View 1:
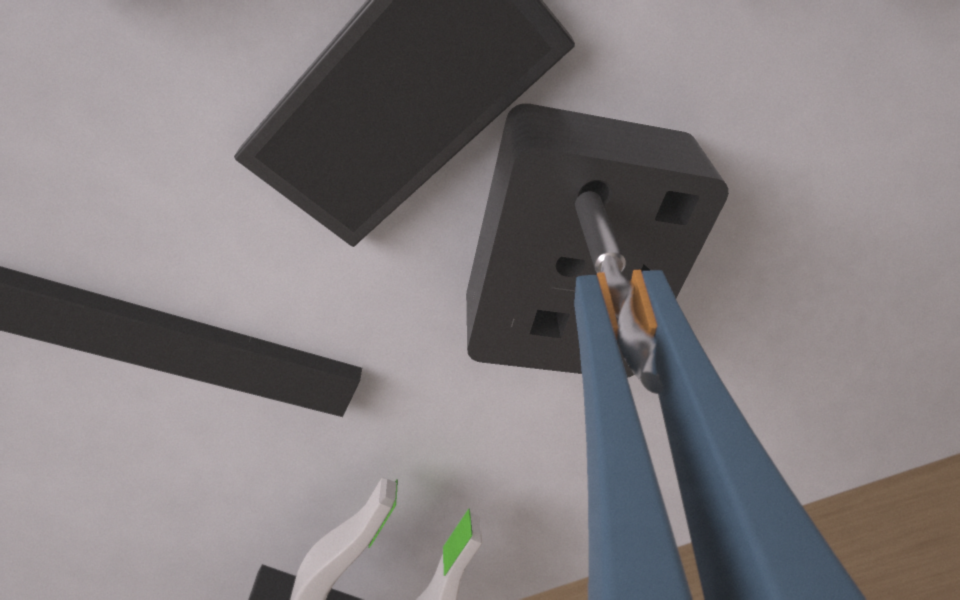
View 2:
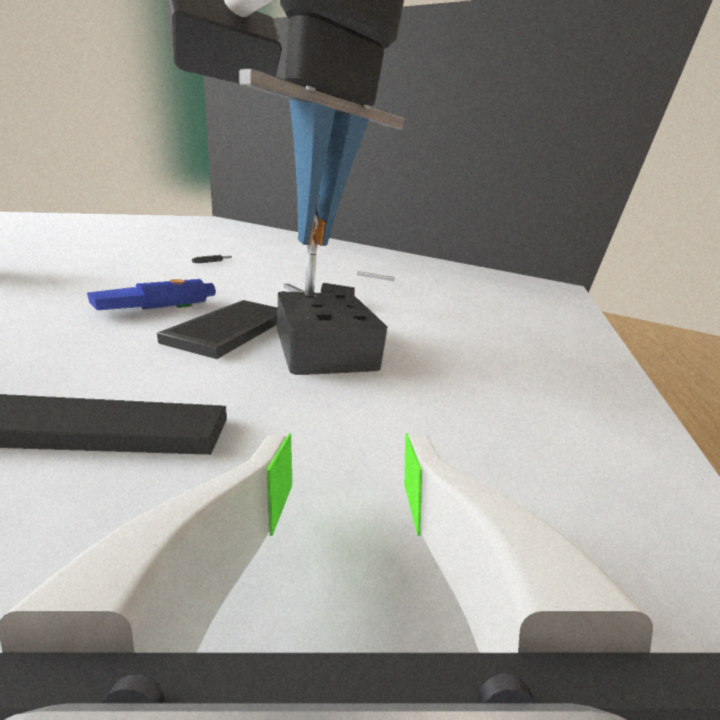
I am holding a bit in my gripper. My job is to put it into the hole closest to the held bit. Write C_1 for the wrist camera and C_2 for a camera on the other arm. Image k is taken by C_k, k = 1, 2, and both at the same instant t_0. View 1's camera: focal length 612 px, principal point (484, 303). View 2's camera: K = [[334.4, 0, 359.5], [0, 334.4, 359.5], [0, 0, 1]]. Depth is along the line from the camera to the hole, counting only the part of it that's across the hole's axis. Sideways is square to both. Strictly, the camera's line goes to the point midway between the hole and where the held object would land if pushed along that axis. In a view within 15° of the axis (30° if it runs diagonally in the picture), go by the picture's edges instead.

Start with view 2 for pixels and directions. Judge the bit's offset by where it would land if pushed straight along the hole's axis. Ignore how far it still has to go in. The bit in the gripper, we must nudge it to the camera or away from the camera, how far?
Away from the camera, 2.2 mm.
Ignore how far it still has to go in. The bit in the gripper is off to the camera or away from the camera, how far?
To the camera, 2.2 mm.
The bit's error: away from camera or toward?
Toward the camera.
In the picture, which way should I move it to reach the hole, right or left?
right
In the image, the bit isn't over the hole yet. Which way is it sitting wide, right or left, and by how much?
Left, 1.1 mm
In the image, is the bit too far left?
Yes
